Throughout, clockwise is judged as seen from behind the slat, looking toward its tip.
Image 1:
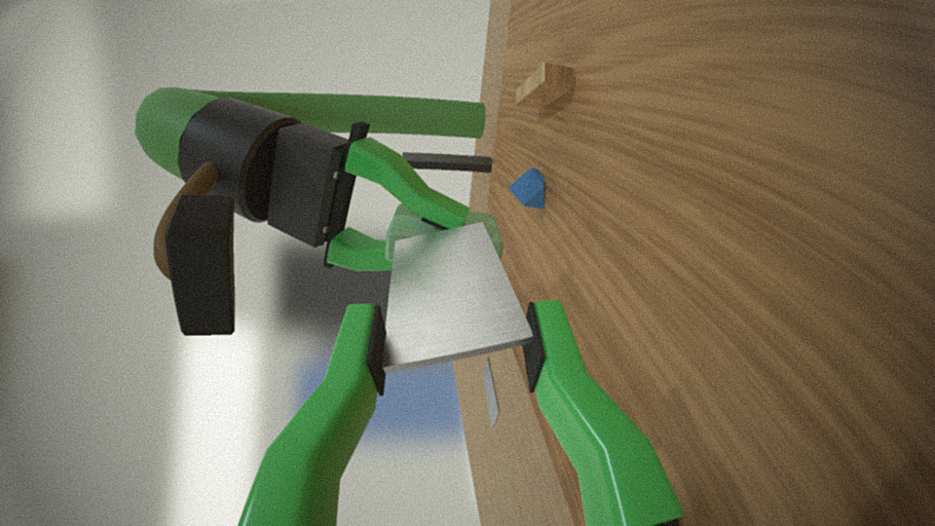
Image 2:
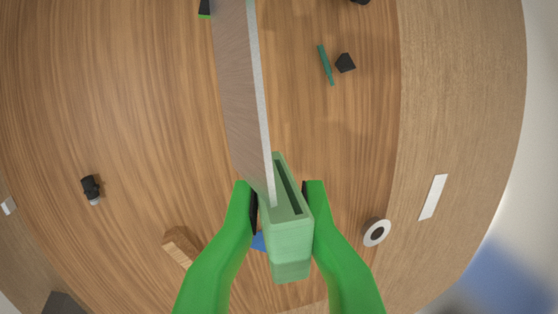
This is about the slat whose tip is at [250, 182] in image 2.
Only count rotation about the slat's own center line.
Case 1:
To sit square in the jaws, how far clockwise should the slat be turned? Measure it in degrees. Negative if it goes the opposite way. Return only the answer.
+10
